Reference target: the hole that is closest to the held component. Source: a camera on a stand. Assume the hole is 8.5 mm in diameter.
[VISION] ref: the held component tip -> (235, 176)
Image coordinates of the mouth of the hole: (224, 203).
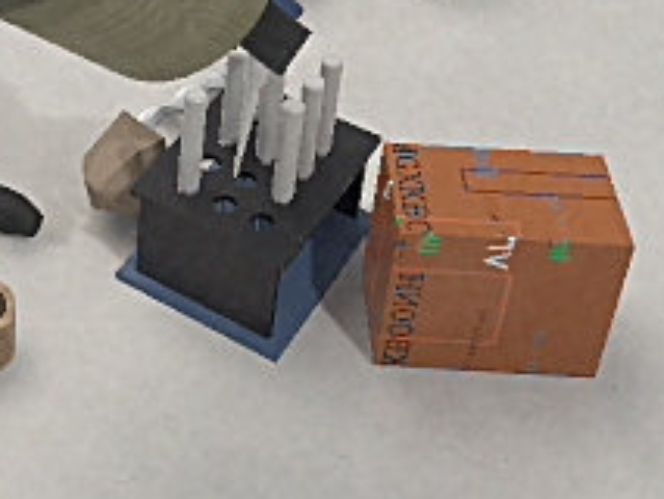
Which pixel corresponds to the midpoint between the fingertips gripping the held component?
(275, 20)
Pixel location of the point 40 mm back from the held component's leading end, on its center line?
(254, 84)
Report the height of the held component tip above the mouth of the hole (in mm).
11.0 mm
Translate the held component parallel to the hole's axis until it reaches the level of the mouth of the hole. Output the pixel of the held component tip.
(232, 199)
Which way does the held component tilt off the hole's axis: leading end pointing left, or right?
left
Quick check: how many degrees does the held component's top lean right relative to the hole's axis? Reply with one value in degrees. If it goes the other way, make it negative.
5
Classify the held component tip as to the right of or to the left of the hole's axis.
right
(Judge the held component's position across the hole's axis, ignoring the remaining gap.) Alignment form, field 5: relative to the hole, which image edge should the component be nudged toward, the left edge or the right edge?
Left edge
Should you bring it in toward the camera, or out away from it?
In toward the camera
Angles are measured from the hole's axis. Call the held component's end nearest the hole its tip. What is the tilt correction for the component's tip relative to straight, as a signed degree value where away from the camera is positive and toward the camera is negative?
+4°
